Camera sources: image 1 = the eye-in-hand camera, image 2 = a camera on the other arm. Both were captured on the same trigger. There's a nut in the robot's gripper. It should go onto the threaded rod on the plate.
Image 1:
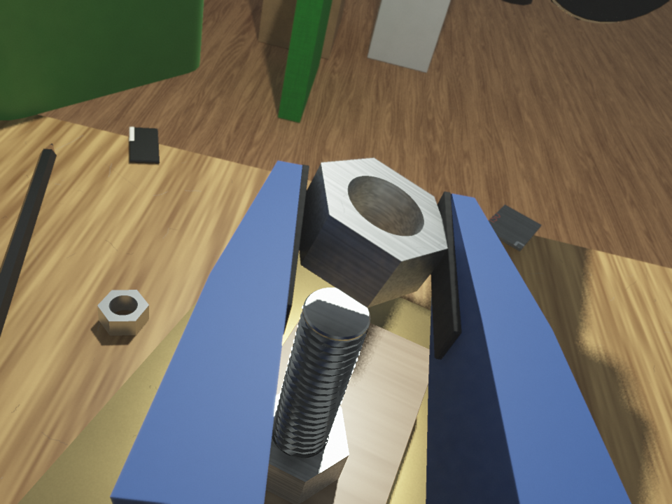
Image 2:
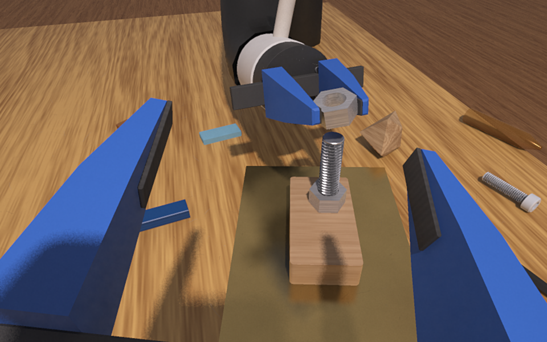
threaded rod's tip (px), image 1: [337, 311]
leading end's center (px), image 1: [355, 252]
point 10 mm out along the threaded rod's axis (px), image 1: [347, 279]
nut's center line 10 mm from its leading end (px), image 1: [377, 218]
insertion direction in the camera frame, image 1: [-0.21, 0.74, 0.65]
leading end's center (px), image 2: [336, 116]
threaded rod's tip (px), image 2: [333, 137]
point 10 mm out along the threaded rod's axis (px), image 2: [334, 125]
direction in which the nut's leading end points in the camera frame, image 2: [0.23, 0.73, 0.65]
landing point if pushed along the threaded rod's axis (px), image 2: [333, 137]
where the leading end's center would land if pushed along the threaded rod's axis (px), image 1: [337, 308]

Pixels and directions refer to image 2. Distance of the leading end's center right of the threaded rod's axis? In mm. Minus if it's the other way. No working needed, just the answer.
0.3

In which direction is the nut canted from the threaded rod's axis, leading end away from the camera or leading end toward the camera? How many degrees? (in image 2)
away, 5°

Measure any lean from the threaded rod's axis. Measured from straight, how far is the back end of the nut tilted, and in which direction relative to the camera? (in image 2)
5°, toward the camera

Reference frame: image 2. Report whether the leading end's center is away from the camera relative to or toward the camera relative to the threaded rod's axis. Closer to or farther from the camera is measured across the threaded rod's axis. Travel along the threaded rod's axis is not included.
toward

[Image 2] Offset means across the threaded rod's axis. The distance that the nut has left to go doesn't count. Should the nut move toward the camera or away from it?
away

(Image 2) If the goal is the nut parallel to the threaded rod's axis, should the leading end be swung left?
yes
